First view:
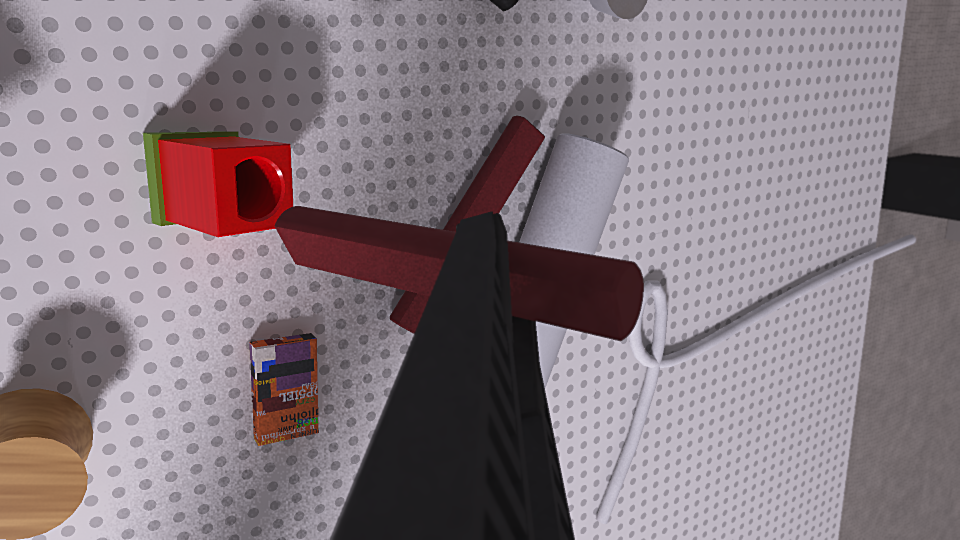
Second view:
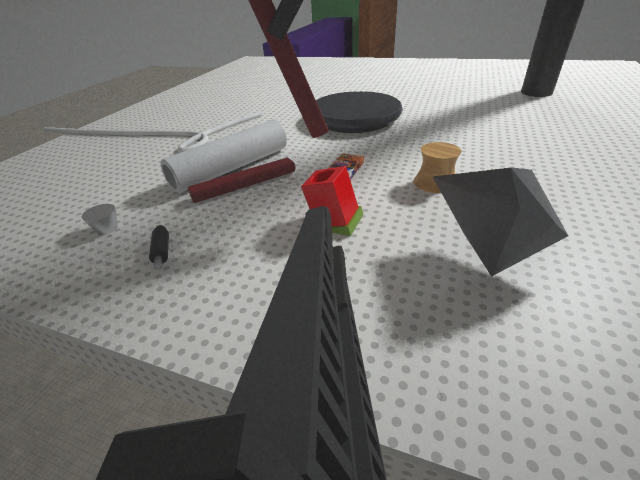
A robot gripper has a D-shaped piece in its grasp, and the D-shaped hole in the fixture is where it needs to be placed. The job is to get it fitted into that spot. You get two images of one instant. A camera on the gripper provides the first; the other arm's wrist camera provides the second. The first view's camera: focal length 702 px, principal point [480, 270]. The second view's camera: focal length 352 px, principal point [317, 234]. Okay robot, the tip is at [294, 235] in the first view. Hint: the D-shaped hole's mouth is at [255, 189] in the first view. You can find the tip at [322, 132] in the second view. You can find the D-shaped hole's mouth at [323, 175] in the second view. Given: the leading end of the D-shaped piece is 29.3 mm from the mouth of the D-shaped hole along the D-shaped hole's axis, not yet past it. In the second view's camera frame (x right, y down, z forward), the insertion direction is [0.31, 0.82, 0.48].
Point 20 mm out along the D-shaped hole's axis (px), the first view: [291, 197]
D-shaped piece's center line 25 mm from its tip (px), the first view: [357, 247]
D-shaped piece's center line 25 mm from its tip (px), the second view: [307, 99]
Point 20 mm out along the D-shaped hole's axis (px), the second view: [315, 151]
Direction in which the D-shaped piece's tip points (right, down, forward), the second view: [0.42, 0.81, 0.41]
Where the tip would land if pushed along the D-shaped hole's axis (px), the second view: [334, 169]
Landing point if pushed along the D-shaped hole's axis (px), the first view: [242, 220]
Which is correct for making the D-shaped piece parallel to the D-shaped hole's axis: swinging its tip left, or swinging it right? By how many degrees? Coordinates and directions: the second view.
6° left
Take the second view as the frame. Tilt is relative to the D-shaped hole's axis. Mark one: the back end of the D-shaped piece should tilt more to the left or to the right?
right
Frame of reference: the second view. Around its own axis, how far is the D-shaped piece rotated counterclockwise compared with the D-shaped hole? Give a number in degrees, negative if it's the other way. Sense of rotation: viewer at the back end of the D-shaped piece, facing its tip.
29
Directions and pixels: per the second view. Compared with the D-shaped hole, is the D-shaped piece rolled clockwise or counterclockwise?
Counterclockwise
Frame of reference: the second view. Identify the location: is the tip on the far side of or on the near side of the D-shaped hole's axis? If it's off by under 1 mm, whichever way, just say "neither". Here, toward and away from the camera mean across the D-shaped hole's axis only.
Far side
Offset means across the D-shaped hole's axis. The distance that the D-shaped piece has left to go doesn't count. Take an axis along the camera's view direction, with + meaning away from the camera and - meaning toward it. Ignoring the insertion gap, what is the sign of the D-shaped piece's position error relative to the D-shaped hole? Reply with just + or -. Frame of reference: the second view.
+
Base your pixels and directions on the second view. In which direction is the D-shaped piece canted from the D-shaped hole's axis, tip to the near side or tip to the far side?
Near side
